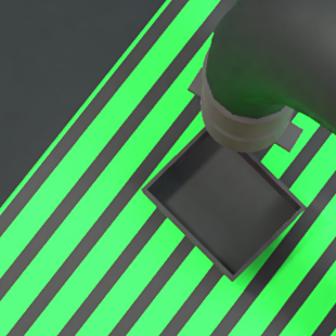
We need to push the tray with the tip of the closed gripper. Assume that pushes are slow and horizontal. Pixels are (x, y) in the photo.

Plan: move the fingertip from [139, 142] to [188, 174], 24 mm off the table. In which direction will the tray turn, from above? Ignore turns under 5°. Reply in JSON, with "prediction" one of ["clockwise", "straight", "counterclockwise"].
{"prediction": "straight"}
